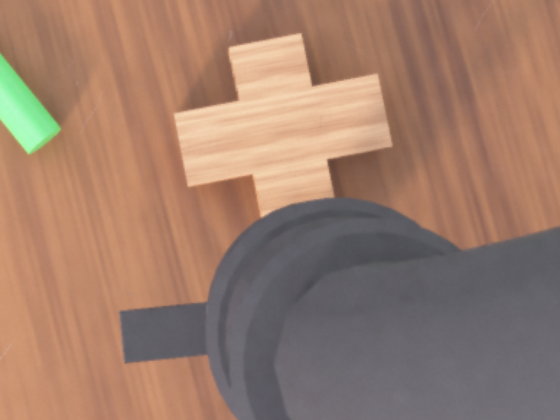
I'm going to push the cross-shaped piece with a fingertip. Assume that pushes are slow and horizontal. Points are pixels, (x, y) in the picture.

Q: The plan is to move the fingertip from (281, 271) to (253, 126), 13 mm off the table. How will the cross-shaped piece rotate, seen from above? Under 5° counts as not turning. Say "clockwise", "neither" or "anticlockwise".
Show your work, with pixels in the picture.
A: In the picture, it goes mostly up.
The center of mass is at (281, 131).
The push's line passes left of the center of mass.
Pushing up, left of the center of mass, turns it clockwise.
Answer: clockwise
